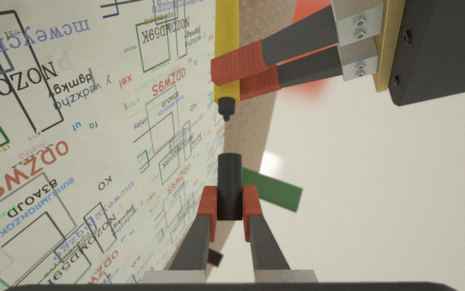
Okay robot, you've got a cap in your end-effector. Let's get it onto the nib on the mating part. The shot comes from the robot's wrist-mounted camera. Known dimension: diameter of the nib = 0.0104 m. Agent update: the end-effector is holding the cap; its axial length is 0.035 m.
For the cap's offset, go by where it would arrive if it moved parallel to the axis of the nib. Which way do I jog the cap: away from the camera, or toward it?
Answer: toward

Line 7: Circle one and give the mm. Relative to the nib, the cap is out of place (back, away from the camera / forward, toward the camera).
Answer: Back, away from the camera, 2.9 mm

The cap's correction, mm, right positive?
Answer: -1.9 mm
